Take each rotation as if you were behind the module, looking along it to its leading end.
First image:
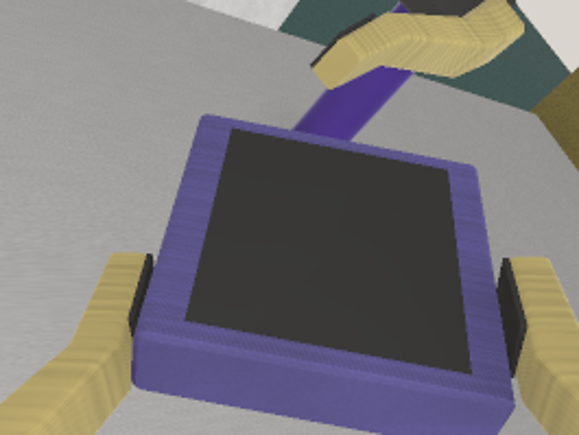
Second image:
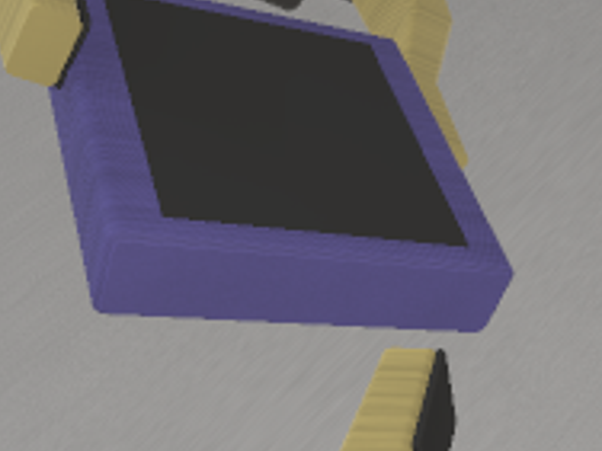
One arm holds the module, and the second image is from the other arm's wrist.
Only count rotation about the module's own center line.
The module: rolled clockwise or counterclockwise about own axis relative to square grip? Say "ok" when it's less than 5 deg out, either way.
Clockwise
